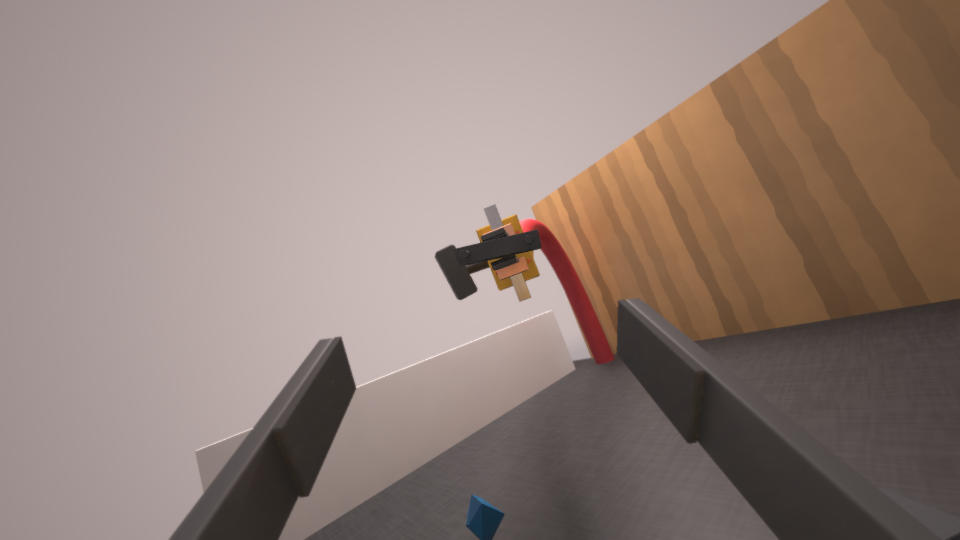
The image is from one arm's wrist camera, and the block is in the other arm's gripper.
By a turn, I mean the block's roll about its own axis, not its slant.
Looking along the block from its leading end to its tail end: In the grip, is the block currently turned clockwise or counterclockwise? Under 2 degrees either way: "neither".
clockwise
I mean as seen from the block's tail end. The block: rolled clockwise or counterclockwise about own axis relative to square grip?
counterclockwise
